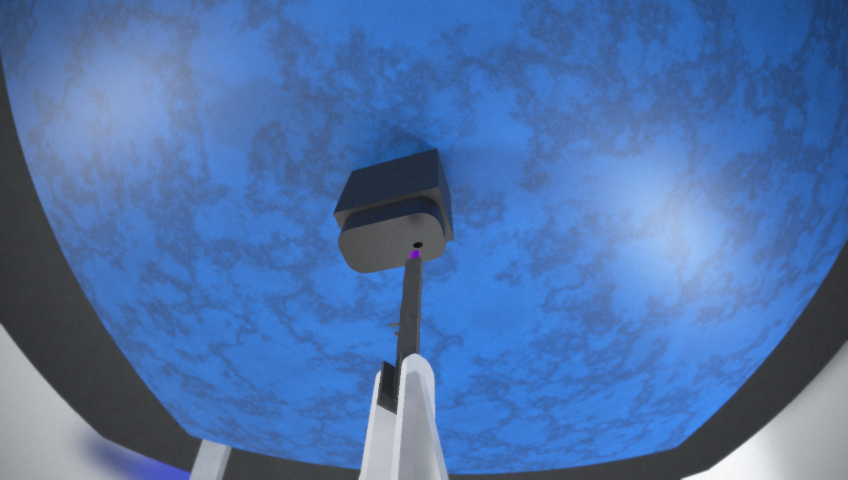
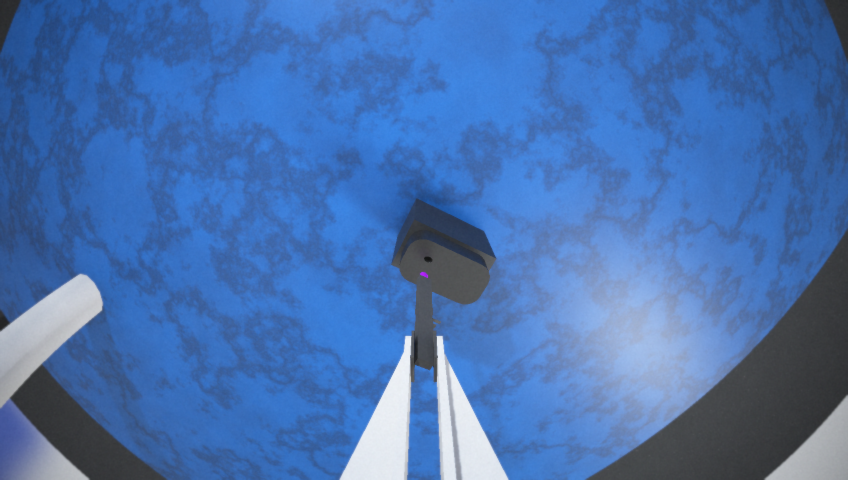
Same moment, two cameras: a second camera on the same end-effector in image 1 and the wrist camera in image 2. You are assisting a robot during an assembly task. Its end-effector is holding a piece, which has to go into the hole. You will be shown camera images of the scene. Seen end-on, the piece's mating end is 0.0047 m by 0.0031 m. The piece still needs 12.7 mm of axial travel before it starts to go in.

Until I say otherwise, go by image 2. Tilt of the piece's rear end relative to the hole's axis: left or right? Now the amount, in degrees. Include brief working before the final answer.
Tip at [424, 274]
50 mm back along its center line: [424, 322]
If it were straight, that would be at [423, 322]
The difference has a component of 0.7 px right
At about 2.2 px/mm, that's 0.7 / 2.2 = 0.3 mm
Its rear end leans asin(0.3 / 50) = 0° that way
So: 0 degrees
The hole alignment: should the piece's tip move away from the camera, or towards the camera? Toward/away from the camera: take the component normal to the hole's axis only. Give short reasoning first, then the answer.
Image 2: tip at [424, 274], hole at [428, 259]
Image 1: tip at [415, 252], hole at [417, 245]
Let g be the gap along the axis, d the offset away from image 2's camera, and s the offset to the right in image 2
s ≈ -2.5 mm
In image 2 it looks 8.7 mm out along the axis: 0.4 g + 0.92 d + 0.01 s = 8.7
In image 1 it looks 3.7 mm out along the axis: 0.59 g - 0.57 d + 0.58 s = 3.7
Solving: g = 12.6 mm, d = 4.0 mm
So: Towards
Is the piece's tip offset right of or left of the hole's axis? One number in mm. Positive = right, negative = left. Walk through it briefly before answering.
Tip at [424, 274], hole at [428, 259]
Gap along the axis ≈ 12.7 mm
Pushed straight in, it lands at [424, 265]
Its miss has a component of 4.1 px left
Scale that way ≈ 1.65 px/mm
Offset = 4.1 / 1.65 = 2.5 mm
So: -2.5
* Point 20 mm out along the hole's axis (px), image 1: [416, 270]
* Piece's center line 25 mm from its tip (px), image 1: [412, 288]
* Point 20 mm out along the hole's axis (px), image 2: [428, 273]
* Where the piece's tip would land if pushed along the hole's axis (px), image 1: [416, 237]
